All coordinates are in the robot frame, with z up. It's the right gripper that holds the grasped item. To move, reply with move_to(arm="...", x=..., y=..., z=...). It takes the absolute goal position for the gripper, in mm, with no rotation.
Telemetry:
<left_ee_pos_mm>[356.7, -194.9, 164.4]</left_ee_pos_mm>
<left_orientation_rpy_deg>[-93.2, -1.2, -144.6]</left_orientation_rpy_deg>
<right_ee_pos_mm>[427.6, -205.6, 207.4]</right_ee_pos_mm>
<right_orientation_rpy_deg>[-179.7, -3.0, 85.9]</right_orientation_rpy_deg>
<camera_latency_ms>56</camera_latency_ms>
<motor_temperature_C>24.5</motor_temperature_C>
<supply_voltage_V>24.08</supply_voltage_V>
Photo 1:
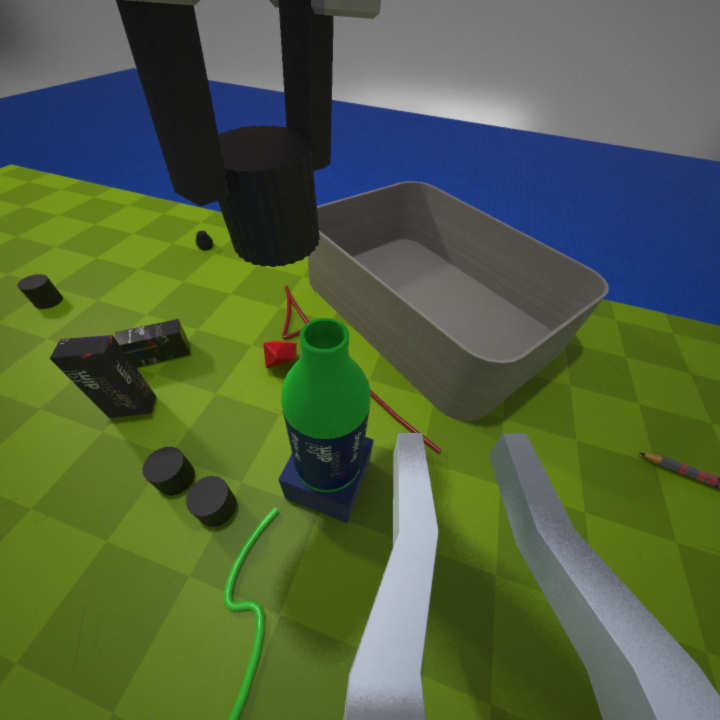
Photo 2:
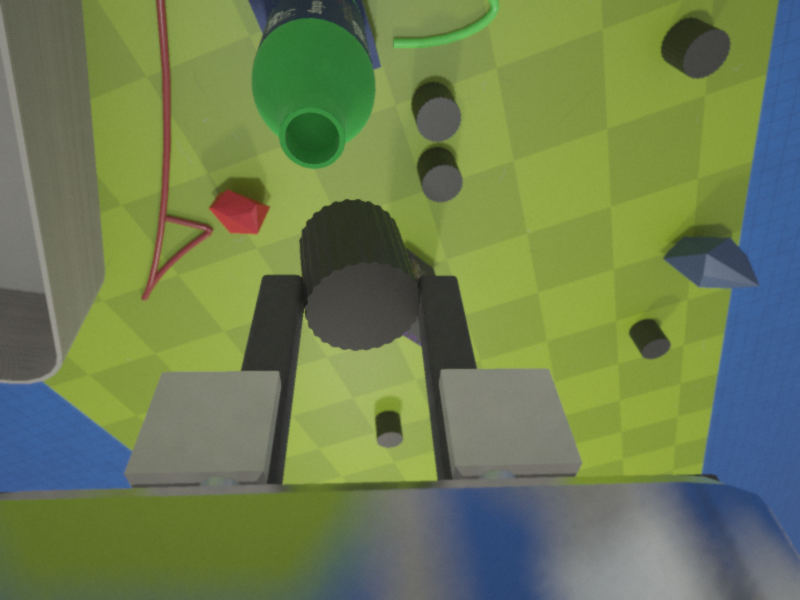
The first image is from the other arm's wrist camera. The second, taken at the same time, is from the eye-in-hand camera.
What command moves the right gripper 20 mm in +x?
move_to(arm="right", x=447.6, y=-205.6, z=207.4)
